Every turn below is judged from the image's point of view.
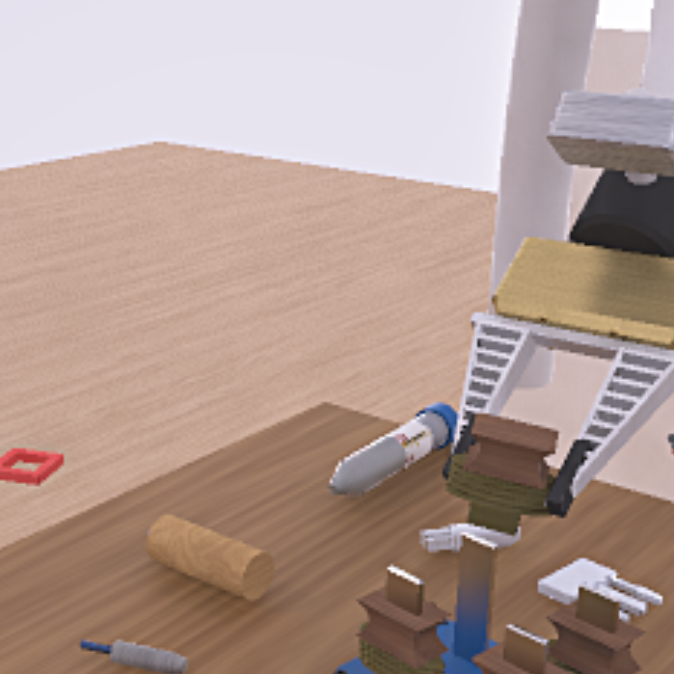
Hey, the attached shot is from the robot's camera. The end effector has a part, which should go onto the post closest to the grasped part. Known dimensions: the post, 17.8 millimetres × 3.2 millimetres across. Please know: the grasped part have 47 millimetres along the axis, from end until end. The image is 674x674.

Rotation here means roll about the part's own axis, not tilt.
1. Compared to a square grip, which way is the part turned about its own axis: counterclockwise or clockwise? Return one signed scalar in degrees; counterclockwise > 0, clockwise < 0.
+20
